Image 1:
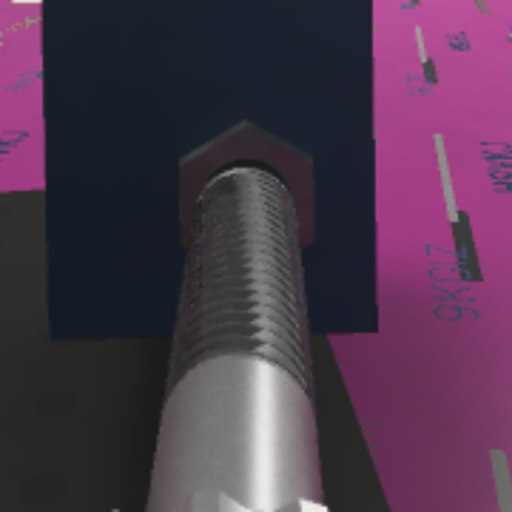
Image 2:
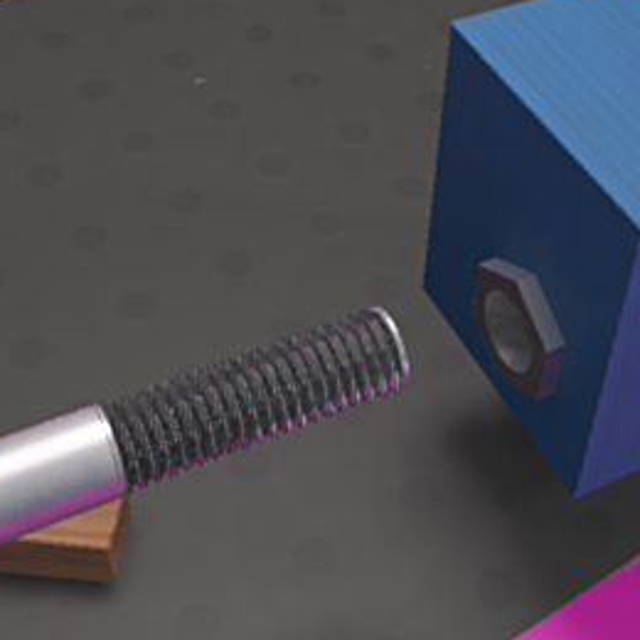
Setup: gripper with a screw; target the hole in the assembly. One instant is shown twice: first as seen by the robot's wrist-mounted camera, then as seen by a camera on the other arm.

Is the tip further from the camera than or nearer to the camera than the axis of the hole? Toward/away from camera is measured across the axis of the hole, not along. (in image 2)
nearer
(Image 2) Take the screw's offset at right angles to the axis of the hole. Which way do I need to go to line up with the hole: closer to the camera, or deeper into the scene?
Deeper into the scene.
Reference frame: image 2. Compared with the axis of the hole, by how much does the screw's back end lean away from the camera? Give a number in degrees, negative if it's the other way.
0.2
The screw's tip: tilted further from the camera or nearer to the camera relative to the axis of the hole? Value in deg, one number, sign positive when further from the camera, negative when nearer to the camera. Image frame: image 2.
-0.2
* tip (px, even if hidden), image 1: x=245, y=216
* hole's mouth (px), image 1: x=246, y=204
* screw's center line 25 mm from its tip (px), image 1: x=243, y=279
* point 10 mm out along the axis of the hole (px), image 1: x=246, y=223
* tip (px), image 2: x=389, y=347
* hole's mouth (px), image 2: x=507, y=331
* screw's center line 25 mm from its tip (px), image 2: x=286, y=385
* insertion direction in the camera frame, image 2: [0.86, -0.26, 0.43]
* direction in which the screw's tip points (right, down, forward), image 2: [0.87, -0.26, 0.42]
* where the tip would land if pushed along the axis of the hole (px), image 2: x=512, y=300
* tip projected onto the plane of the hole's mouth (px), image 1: x=245, y=155
